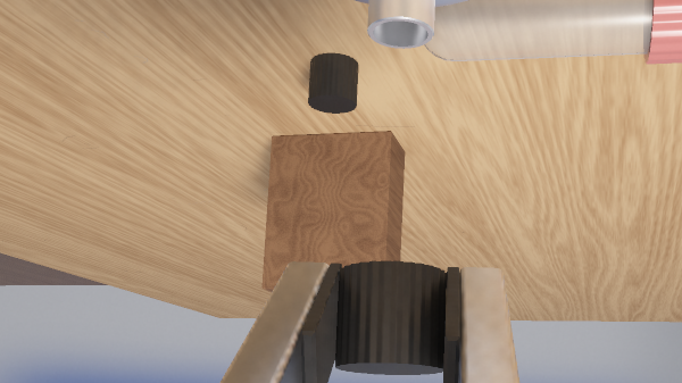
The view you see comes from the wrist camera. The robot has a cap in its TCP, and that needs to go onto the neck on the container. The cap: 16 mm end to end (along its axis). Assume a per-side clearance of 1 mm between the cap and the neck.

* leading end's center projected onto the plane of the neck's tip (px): (403, 43)
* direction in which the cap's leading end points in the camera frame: [0.03, -0.98, 0.18]
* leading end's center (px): (392, 273)

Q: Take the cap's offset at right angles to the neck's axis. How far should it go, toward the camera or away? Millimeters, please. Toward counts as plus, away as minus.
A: +3.5 mm

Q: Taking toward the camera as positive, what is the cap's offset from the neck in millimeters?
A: -3.5 mm
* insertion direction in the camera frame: [0.04, -0.99, 0.14]

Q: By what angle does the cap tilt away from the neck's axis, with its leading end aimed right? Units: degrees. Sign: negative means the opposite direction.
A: -1
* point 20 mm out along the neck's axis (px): (395, 145)
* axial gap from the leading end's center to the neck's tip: 4.15 cm

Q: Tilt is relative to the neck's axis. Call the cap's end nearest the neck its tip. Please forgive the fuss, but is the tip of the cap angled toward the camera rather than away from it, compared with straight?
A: No

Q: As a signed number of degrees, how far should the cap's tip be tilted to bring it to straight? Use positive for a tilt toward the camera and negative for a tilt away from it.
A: +2°
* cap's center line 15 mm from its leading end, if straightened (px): (389, 361)
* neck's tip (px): (400, 34)
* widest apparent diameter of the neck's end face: 66 px
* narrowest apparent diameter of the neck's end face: 31 px
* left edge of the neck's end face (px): (367, 32)
